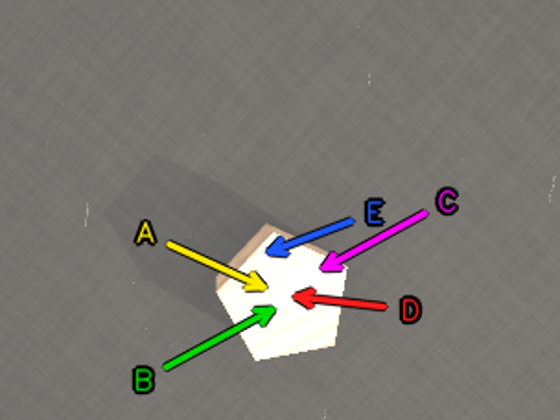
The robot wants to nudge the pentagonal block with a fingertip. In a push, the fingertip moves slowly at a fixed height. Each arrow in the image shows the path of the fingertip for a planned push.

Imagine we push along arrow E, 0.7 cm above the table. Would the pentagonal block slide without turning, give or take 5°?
No
